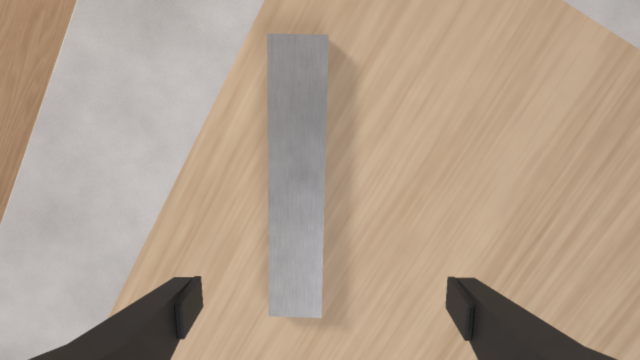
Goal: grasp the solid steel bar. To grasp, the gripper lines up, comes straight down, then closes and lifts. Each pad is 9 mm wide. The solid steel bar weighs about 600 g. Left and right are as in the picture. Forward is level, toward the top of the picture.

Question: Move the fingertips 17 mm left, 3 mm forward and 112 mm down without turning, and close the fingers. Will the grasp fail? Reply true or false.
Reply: true

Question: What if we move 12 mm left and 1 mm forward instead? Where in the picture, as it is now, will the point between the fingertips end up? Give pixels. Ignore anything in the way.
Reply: (278, 287)

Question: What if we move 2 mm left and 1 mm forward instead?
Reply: (315, 286)

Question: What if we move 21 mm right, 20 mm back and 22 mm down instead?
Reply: (387, 314)

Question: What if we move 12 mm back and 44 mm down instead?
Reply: (323, 264)

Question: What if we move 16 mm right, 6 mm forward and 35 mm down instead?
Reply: (369, 229)

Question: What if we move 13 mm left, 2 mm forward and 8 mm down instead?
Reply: (280, 269)

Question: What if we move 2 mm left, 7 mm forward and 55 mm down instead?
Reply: (318, 208)
